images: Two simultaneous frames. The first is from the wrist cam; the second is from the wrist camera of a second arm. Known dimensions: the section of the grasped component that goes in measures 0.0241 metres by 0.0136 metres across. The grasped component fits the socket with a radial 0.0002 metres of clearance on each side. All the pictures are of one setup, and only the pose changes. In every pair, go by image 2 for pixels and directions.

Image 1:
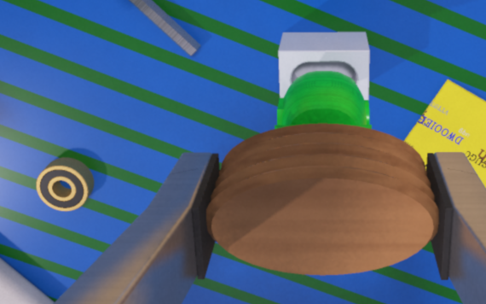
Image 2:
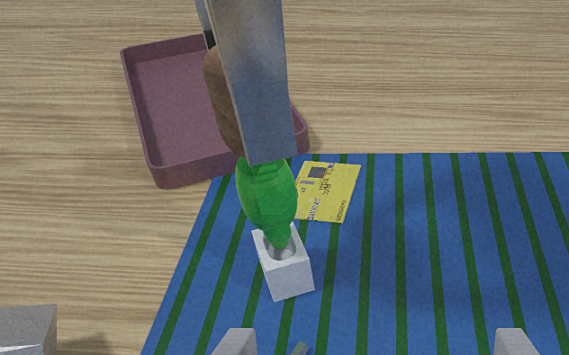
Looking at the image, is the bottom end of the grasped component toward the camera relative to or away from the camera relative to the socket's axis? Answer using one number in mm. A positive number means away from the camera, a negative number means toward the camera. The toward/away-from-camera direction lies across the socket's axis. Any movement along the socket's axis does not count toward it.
0.0

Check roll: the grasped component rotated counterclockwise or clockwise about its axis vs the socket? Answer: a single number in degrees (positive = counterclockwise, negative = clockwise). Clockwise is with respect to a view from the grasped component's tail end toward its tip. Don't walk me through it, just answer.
0

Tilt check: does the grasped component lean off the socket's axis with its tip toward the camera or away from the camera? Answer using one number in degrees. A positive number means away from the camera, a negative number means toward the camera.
0

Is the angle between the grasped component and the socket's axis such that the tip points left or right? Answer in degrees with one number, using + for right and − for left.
0
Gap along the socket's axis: 3.6 mm

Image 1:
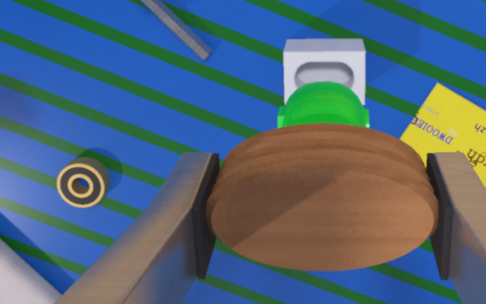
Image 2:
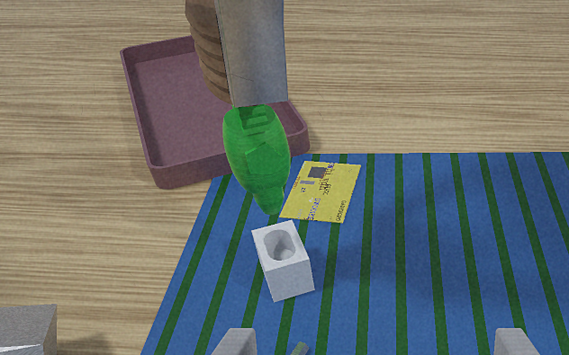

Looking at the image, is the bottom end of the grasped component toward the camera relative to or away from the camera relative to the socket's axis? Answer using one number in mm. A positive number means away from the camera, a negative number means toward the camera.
0.0

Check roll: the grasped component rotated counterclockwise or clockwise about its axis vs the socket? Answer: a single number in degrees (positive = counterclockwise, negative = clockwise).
0

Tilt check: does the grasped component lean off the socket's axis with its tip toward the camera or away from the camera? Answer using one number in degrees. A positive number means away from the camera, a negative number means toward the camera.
0

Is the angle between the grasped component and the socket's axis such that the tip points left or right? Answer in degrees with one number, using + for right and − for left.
0
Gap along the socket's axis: 25.8 mm

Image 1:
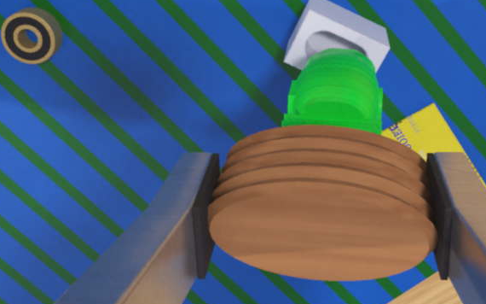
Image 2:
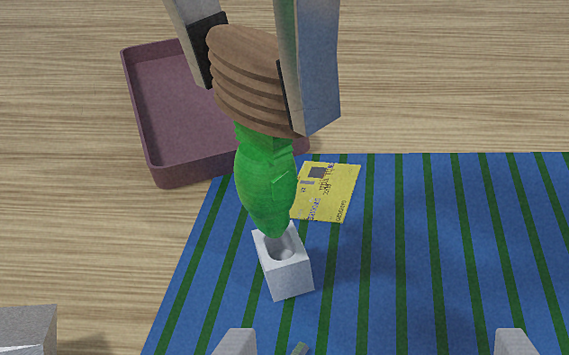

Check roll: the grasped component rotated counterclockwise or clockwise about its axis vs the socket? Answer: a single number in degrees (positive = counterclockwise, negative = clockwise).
+24

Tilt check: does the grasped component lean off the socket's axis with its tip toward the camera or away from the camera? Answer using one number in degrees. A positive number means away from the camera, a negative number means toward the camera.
0

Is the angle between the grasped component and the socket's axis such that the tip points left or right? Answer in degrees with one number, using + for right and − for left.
-7
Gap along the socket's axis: 10.2 mm
